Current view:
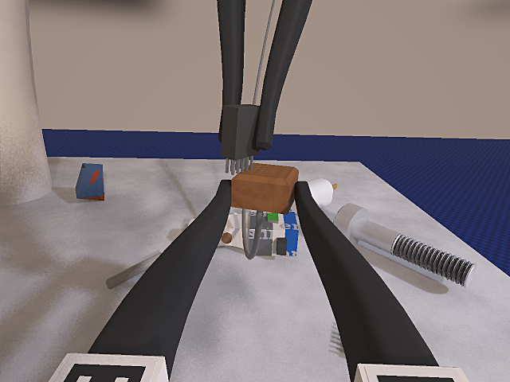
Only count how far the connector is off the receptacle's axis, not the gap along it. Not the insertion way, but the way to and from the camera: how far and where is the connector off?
6.2 mm too close to the camera

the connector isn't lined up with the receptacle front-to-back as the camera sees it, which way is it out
forward, toward the camera

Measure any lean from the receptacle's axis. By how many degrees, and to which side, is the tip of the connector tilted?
3° to the left

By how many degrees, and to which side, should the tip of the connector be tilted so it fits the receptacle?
3° to the right

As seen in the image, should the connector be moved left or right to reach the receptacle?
Right

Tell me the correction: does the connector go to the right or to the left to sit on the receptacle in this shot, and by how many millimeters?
To the right, 10.9 millimeters

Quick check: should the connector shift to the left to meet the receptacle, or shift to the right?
It should shift to the right.
